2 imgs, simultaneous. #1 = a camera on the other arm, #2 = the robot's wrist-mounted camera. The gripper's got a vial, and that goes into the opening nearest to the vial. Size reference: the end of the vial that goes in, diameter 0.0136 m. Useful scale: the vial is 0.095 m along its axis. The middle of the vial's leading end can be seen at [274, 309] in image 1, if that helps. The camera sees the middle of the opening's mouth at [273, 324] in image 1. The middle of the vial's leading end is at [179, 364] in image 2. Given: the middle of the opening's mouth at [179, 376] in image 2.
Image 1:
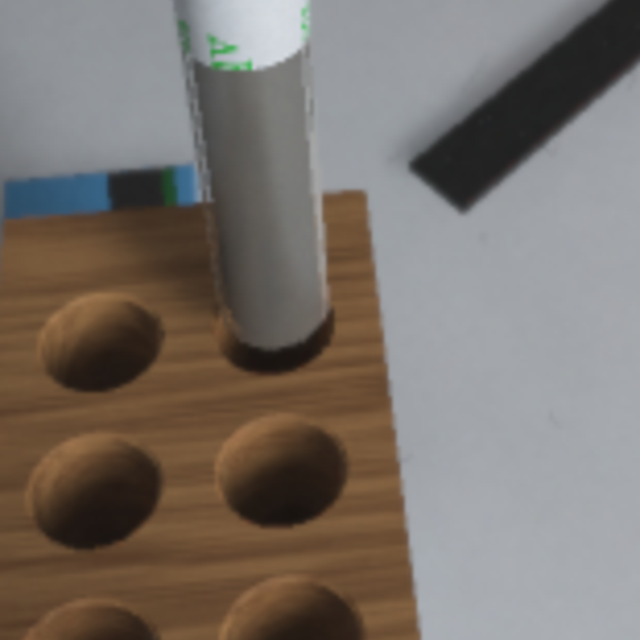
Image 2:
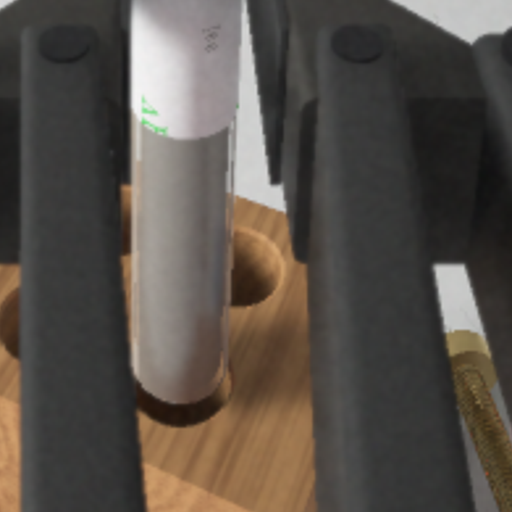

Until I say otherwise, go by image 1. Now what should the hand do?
It's lined up and straight, so push it straight in.
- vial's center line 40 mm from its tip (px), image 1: [249, 75]
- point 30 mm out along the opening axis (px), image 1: [255, 160]
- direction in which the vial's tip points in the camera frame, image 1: [-0.03, 0.70, 0.71]
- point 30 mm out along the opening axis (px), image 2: [182, 216]
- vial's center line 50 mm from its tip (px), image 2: [185, 81]
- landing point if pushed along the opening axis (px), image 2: [179, 379]
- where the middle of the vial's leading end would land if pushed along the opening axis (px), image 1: [276, 323]
